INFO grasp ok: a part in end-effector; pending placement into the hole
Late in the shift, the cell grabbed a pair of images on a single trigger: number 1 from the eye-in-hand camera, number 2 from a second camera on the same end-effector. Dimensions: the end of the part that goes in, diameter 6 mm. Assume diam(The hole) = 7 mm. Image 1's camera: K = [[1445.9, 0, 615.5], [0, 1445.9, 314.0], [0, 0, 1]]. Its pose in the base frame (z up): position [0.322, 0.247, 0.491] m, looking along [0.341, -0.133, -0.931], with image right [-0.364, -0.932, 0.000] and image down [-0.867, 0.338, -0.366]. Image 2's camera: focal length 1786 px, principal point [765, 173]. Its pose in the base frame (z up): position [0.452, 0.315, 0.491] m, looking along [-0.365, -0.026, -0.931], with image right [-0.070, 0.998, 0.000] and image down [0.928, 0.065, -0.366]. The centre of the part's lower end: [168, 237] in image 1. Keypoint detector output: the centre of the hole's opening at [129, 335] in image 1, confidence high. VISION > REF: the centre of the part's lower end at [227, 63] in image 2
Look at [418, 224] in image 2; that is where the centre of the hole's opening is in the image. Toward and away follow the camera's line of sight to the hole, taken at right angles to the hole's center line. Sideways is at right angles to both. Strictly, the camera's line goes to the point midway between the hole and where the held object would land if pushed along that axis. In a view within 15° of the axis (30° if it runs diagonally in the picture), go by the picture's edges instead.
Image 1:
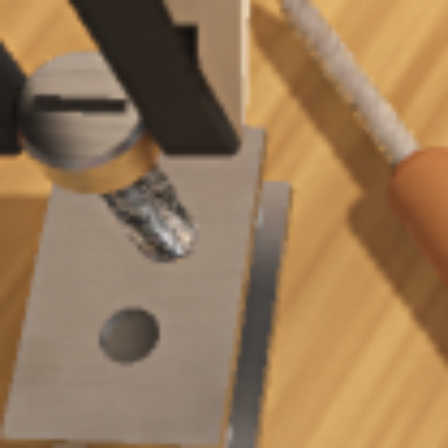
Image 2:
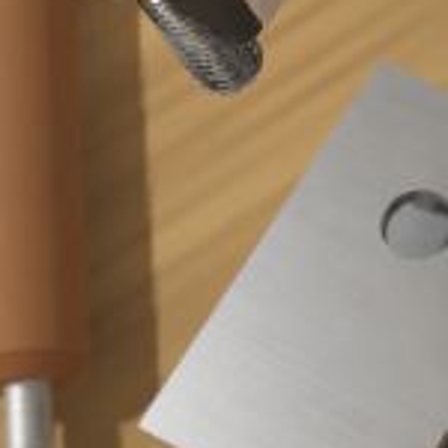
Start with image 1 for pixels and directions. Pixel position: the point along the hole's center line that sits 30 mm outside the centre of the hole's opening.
[31, 225]

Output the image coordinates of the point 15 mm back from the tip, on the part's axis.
[122, 168]

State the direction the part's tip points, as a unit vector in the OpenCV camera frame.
[-0.02, 0.36, 0.93]

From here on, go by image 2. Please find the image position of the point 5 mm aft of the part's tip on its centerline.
[209, 35]

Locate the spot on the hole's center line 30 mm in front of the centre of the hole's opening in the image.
[348, 93]

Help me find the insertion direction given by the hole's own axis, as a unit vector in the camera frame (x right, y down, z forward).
[0.00, 0.37, 0.93]

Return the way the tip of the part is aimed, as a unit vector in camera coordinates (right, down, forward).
[0.01, 0.38, 0.92]

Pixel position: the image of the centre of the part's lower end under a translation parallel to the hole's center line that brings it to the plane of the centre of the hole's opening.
[305, 180]

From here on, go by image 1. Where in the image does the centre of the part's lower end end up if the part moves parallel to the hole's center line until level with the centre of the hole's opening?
[232, 330]

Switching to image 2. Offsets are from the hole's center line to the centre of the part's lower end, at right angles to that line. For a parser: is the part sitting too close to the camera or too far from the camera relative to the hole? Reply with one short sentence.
It is too far from the camera.

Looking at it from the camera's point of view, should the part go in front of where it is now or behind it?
front
